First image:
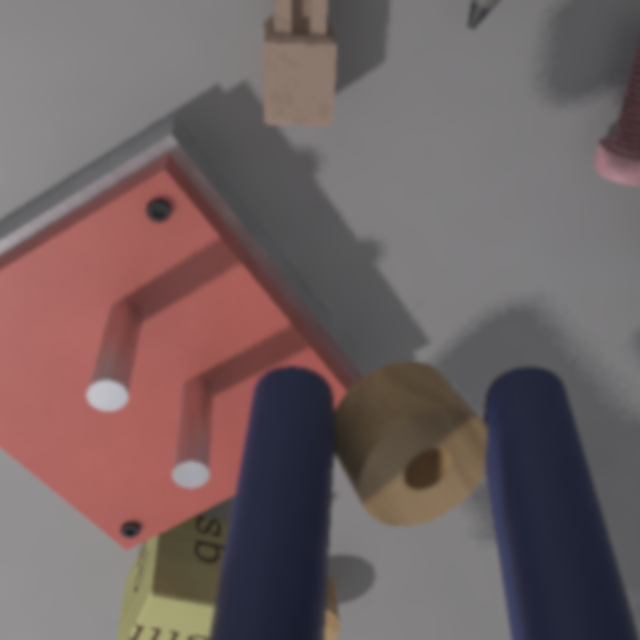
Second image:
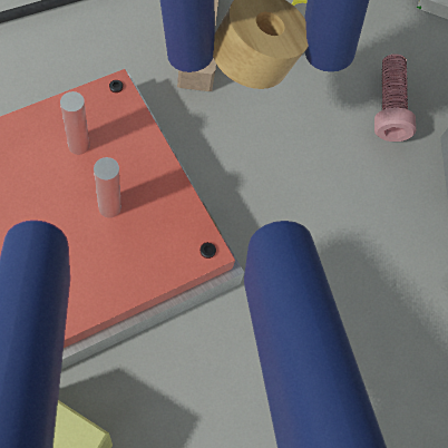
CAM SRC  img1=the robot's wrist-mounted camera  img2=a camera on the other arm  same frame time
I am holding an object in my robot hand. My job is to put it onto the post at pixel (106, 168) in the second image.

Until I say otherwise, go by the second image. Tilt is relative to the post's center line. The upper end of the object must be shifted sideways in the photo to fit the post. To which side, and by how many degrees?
Left, 15°
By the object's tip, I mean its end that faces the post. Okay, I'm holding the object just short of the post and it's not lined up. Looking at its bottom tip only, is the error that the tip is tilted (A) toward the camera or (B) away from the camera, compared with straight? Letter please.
A
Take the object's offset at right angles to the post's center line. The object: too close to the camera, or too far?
Too far
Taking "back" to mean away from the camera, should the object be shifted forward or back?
forward
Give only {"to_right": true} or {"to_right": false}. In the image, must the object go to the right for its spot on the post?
{"to_right": false}
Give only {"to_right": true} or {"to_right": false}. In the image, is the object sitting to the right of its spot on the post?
{"to_right": true}
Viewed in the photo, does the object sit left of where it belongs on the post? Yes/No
No
